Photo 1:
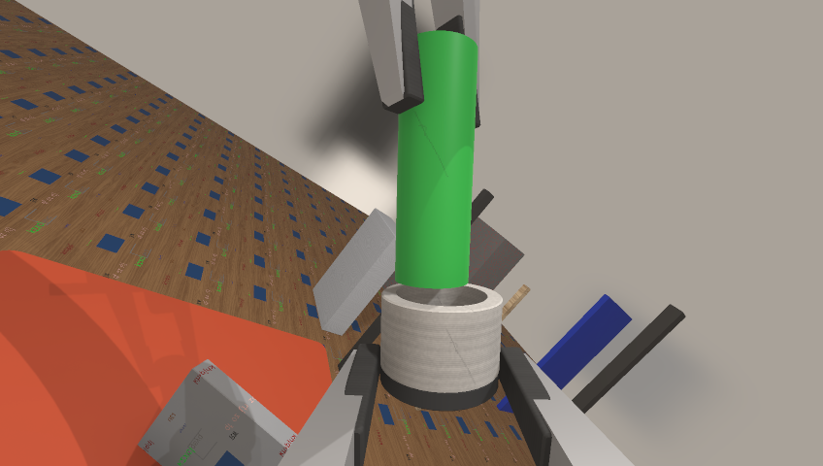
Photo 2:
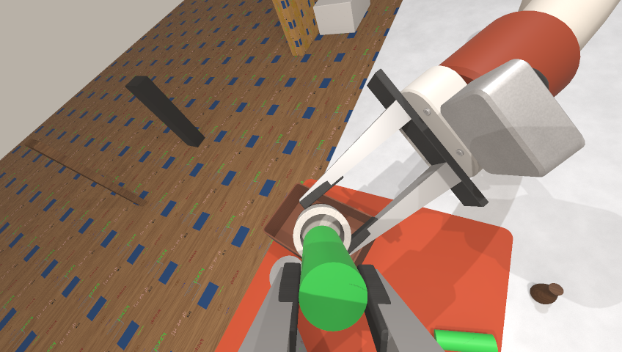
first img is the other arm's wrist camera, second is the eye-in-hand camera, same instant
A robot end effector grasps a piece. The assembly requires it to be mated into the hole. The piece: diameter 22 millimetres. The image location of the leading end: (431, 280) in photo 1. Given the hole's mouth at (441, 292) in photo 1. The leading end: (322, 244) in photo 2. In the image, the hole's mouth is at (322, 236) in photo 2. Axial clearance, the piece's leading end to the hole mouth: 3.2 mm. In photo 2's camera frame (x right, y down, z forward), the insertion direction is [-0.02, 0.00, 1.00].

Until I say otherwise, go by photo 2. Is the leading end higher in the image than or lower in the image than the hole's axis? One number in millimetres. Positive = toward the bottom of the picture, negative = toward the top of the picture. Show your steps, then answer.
Leading end at (322, 244), hole at (322, 236)
Gap along the axis ≈ 3.2 mm
Pushed straight in, it lands at (321, 242)
Its miss has a component of 6.7 px toward the bottom of the picture
Scale that way ≈ 1.67 px/mm
Offset = 6.7 / 1.67 = 4.0 mm
Answer: 4.0
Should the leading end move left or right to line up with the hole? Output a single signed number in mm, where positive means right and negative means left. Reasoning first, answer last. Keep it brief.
Leading end at (322, 244), hole at (322, 236)
Gap along the axis ≈ 3.2 mm
Pushed straight in, it lands at (321, 242)
Its miss has a component of 0.6 px left
Scale that way ≈ 1.67 px/mm
Offset = 0.6 / 1.67 = 0.4 mm
Answer: 0.4
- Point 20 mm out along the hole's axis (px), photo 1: (443, 225)
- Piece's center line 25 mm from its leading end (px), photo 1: (434, 196)
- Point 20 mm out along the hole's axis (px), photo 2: (324, 244)
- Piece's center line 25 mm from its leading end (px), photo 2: (324, 257)
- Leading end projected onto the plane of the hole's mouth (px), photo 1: (431, 290)
